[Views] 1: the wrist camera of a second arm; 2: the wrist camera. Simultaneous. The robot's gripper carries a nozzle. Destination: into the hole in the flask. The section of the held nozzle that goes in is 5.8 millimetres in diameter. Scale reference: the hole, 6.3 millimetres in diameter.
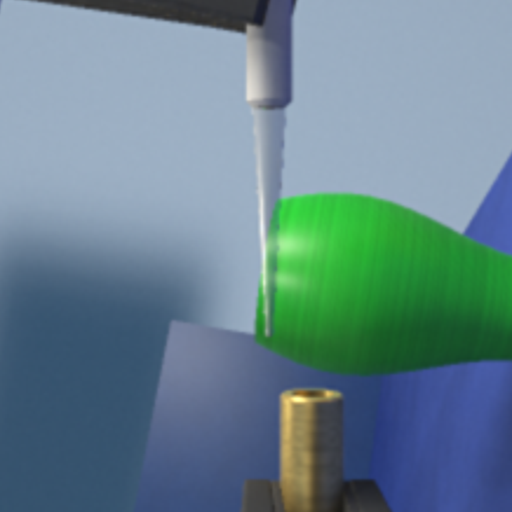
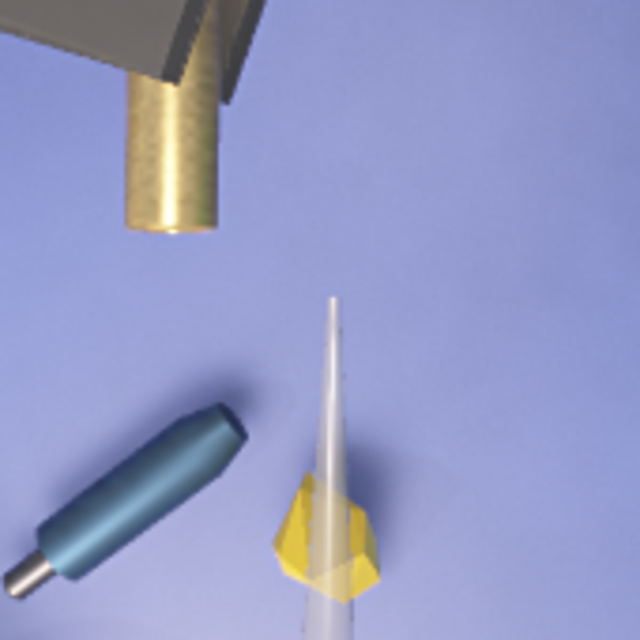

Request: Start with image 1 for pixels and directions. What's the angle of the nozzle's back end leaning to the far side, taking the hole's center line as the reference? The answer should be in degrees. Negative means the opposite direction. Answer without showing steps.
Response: 0
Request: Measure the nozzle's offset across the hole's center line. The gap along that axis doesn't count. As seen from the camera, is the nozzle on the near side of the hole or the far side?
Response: far
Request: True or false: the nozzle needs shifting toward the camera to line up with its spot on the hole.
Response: True
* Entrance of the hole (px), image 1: [312, 393]
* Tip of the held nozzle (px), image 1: [269, 336]
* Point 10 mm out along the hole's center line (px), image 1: [312, 328]
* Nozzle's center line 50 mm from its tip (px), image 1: [269, 49]
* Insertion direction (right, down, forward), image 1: [0.00, 1.00, -0.01]
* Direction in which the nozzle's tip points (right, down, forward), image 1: [0.00, 1.00, -0.01]
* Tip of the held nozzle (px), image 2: [334, 297]
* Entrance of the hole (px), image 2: [171, 230]
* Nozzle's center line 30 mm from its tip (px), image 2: [328, 612]
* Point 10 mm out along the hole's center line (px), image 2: [169, 328]
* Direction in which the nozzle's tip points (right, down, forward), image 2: [0.01, -1.00, -0.04]
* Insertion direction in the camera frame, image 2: [0.01, -1.00, -0.04]
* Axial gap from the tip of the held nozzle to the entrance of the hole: 6.7 mm
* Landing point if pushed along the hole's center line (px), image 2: [335, 226]
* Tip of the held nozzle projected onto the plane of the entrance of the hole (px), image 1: [269, 374]
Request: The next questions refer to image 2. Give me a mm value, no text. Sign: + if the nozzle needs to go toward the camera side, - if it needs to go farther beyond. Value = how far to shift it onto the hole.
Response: -10.3
